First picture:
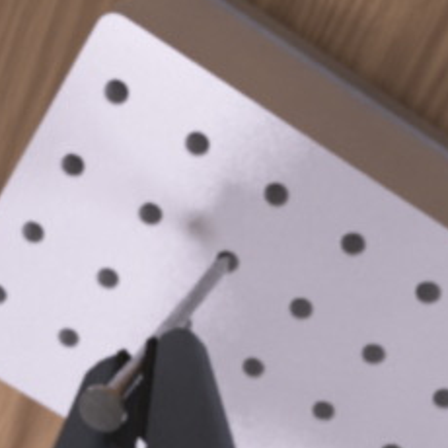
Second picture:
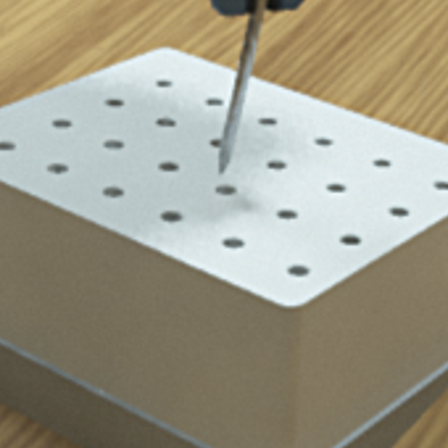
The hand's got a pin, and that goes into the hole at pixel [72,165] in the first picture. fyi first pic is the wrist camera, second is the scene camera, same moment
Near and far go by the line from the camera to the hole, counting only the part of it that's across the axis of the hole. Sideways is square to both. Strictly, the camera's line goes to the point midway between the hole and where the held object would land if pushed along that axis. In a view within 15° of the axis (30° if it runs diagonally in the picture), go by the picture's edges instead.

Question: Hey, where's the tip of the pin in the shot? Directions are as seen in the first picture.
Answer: x=227, y=258

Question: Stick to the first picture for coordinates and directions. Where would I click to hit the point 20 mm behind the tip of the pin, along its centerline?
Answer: x=184, y=310

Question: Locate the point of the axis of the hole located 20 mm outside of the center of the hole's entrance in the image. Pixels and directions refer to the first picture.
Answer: x=34, y=218

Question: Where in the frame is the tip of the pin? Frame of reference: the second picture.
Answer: x=220, y=175

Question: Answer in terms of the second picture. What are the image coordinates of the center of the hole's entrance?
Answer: x=351, y=239

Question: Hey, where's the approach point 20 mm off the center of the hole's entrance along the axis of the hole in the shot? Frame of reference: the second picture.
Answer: x=357, y=133

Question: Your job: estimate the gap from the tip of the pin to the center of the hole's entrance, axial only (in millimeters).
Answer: 4.0 mm

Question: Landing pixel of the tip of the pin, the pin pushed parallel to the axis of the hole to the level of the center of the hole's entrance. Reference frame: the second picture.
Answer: x=219, y=195

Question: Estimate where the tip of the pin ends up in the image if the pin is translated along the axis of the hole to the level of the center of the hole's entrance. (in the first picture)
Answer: x=231, y=246

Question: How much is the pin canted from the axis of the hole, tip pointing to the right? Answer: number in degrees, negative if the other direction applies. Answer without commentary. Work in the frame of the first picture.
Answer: 11

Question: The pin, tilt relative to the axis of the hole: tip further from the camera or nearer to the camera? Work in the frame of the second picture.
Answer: Further

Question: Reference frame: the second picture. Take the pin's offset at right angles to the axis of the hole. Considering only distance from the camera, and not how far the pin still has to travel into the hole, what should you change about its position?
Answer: Move it closer to the camera

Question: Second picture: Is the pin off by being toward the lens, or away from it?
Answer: Away from the lens, 15.2 mm.
